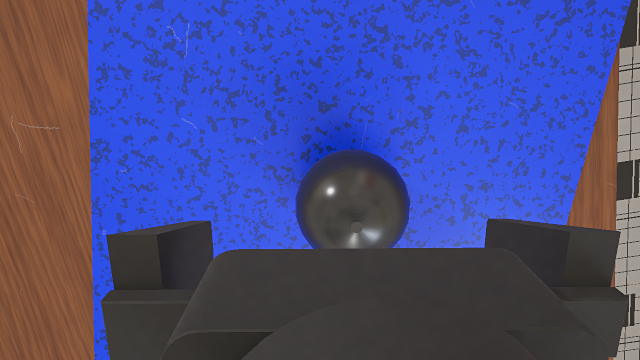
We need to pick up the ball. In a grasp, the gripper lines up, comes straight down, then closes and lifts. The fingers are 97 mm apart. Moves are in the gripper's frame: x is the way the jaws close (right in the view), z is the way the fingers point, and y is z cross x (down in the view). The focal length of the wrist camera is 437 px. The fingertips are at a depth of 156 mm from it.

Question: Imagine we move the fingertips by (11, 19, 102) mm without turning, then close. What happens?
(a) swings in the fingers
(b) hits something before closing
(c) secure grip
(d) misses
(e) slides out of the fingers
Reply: c

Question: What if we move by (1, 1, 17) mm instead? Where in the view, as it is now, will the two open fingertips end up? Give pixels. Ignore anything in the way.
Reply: (224, 224) and (470, 223)

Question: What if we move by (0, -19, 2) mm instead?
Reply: (209, 187) and (488, 185)
